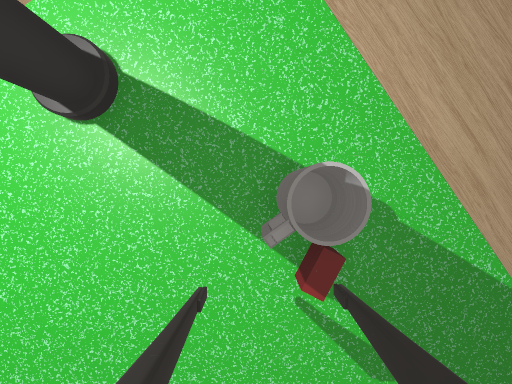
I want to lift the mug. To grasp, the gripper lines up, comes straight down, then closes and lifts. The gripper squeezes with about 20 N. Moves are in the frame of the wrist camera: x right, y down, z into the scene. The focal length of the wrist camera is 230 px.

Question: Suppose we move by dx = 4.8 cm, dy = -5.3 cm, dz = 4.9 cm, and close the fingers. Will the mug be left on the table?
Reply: No.

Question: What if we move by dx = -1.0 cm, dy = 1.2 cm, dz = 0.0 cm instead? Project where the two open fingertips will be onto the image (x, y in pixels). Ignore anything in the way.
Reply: (192, 309) and (318, 306)

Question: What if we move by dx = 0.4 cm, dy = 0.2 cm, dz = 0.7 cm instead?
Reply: (214, 289) and (335, 287)

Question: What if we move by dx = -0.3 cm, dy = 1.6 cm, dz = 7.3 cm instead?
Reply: (219, 276) and (306, 274)

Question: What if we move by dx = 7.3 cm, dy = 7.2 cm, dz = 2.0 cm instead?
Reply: (306, 373) and (417, 370)
